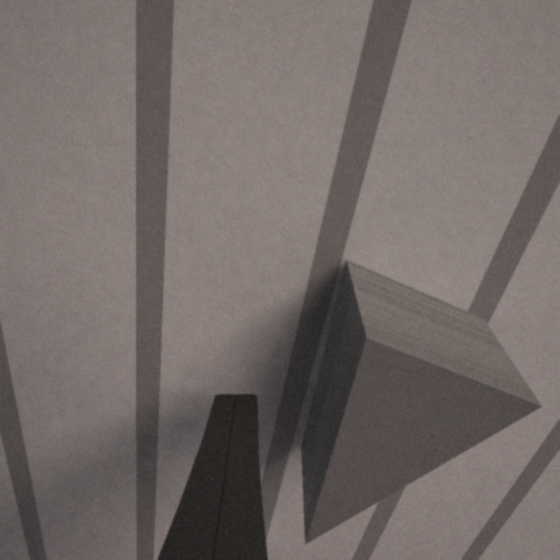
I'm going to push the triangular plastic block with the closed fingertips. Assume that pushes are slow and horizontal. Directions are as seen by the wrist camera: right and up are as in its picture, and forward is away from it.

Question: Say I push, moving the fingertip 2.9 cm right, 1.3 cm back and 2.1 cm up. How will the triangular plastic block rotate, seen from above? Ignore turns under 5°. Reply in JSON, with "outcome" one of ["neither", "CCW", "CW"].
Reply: {"outcome": "CW"}
